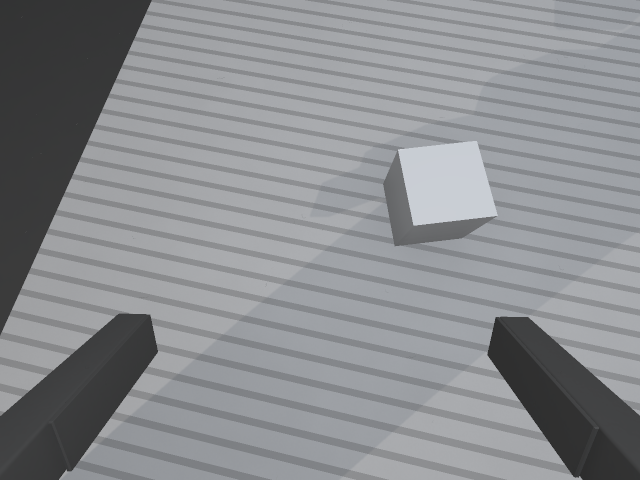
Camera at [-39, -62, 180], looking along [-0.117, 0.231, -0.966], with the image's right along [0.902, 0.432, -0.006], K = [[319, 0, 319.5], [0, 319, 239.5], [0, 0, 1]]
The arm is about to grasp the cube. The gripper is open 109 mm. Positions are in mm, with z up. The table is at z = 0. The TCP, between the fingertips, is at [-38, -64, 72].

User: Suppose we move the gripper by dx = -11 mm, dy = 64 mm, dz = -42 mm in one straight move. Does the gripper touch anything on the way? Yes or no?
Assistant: Yes

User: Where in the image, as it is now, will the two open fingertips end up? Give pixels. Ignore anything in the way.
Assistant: [249, 202] and [466, 203]

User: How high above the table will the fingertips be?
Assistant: 30 mm

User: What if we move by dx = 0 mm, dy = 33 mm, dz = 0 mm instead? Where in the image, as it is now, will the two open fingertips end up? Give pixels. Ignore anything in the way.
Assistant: [206, 244] and [520, 246]

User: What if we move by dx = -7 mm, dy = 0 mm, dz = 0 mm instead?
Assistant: [136, 323] and [470, 326]
